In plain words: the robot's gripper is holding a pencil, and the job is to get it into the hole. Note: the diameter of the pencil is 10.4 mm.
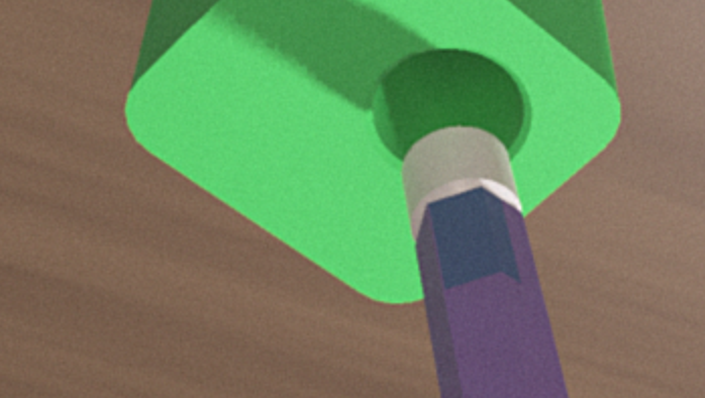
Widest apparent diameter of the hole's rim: 152 px
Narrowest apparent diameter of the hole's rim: 125 px
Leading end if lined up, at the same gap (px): (450, 169)
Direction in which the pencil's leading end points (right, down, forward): [-0.23, -0.62, 0.75]
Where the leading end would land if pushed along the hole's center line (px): (452, 110)
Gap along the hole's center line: 9 mm
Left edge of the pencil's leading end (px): (410, 167)
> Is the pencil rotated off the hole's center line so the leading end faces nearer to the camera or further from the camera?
Nearer
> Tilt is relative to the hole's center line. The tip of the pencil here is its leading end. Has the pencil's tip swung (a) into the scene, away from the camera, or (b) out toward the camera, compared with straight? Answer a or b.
b
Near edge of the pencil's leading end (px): (453, 128)
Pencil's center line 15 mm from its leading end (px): (476, 267)
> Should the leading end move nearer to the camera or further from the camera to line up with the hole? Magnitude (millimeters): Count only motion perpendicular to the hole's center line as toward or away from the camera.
1 mm further
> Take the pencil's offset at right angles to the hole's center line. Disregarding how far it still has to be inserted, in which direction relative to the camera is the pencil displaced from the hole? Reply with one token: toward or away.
toward
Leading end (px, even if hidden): (454, 163)
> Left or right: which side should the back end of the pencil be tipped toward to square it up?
Left
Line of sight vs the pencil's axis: 40°
